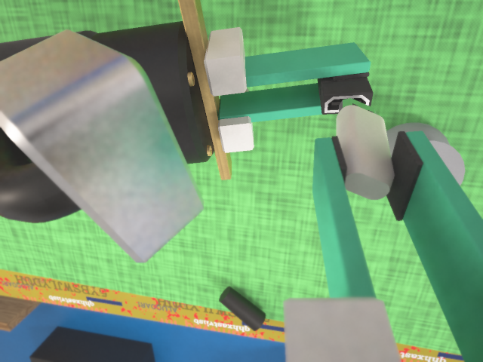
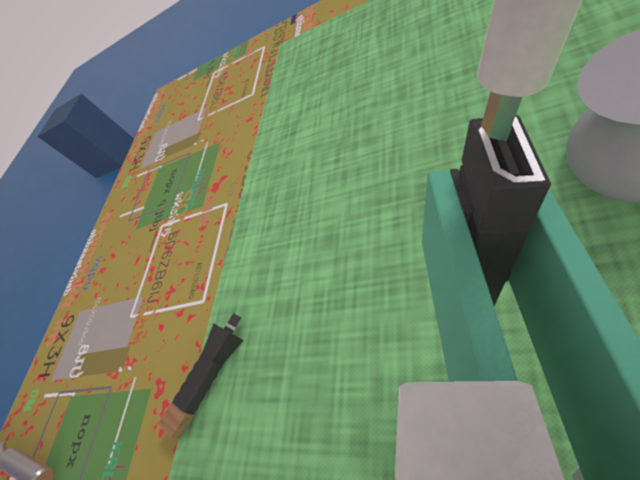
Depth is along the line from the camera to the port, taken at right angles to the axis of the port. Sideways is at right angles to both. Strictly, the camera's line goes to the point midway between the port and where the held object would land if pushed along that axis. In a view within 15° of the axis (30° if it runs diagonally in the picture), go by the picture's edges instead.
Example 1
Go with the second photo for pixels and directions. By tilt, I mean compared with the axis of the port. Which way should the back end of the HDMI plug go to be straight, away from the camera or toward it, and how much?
Away from the camera, 6 degrees.
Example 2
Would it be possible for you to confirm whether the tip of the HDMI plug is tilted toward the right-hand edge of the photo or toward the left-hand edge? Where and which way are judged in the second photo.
It is tilted toward the left-hand edge.
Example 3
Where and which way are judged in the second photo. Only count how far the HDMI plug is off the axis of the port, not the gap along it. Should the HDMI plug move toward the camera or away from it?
toward
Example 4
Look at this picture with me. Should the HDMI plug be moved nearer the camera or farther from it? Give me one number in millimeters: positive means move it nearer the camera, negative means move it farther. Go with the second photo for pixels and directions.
+3 mm
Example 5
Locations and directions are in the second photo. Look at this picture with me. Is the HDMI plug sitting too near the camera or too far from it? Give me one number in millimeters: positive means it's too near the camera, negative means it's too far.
-3 mm
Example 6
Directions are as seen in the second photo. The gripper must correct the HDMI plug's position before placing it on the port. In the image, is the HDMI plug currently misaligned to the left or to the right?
To the left
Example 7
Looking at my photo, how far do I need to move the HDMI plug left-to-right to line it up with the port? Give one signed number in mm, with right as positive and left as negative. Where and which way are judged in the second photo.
+3 mm
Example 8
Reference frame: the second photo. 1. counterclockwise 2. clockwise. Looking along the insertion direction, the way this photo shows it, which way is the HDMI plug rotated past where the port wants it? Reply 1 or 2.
2
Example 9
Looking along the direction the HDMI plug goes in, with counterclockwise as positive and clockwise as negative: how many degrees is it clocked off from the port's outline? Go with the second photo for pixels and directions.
-25°
